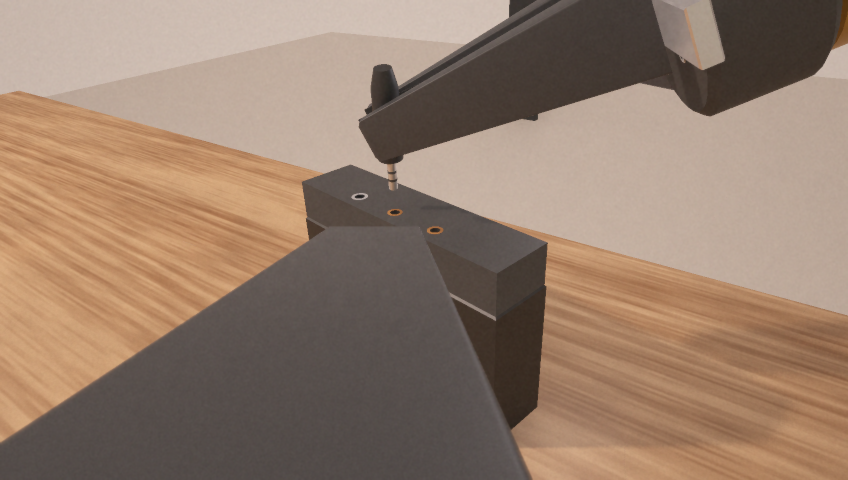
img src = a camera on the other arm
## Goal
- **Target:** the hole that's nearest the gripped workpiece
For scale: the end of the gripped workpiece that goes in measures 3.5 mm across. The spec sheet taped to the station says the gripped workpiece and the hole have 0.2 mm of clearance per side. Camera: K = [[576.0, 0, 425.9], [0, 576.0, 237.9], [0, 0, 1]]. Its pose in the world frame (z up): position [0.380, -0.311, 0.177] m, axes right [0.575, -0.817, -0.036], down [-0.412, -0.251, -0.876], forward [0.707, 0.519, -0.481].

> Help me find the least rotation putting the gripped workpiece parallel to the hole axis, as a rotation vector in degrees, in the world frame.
[-5, 8, 0]
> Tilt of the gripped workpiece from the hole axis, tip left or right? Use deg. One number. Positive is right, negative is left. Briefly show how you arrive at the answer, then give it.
Tip at x=393, y=188
30 mm back along its center line: x=387, y=118
If it were straight, that would be at x=388, y=112
The difference has a component of 1.5 px left
At about 2.8 px/mm, that's 1.5 / 2.8 = 0.5 mm
Its tail end leans asin(0.5 / 30) = 1° that way, so its tip points right
Answer: 1
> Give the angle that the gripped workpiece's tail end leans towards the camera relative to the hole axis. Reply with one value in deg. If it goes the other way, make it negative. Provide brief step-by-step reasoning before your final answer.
If it were straight, the gripped workpiece would be seen about 66° from end-on
It's seen about 57° from end-on
Its tail end leans 66 - 57 = 9° closer to the camera, so its tip points farther from the camera
Answer: 9
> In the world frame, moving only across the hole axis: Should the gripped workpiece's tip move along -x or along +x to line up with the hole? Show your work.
Move right ≈ -0.1 mm, along [0.64, -0.77, 0.00]
Move farther from the camera ≈ -2.8 mm, along [0.77, 0.64, 0.00]
x: -0.1 × 0.64 + -2.8 × 0.77 = -2.2 mm
Answer: -x
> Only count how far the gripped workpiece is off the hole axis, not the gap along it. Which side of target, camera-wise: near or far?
Far.
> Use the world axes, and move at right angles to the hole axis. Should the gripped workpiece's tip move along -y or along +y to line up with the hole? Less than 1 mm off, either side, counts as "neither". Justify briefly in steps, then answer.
Move right ≈ -0.1 mm, along [0.64, -0.77, 0.00]
Move farther from the camera ≈ -2.8 mm, along [0.77, 0.64, 0.00]
y: -0.1 × -0.77 + -2.8 × 0.64 = -1.7 mm
Answer: -y
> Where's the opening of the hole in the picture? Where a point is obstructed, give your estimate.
x=395, y=212
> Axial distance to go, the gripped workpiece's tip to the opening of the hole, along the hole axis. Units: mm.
8.7 mm
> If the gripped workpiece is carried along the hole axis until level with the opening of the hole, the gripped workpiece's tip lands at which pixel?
x=395, y=209
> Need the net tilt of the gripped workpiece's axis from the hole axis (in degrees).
10
